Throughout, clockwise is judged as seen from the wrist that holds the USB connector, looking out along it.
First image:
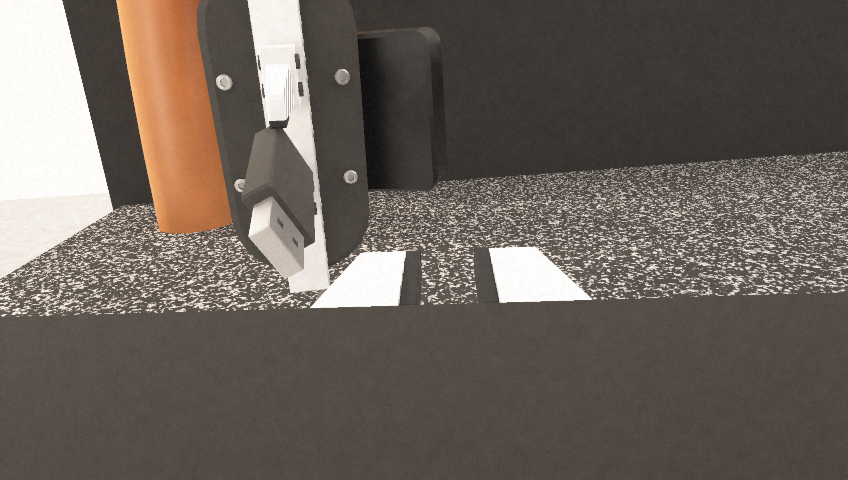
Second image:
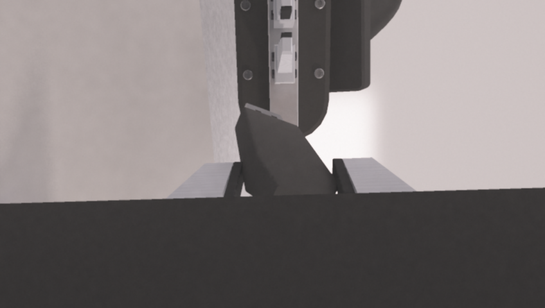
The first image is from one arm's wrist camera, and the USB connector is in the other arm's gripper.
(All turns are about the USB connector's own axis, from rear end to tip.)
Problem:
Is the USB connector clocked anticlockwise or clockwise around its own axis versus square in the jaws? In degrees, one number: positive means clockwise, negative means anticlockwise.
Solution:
+26

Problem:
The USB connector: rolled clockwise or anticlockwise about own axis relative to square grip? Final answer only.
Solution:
clockwise

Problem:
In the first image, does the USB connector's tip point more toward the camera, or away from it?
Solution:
toward
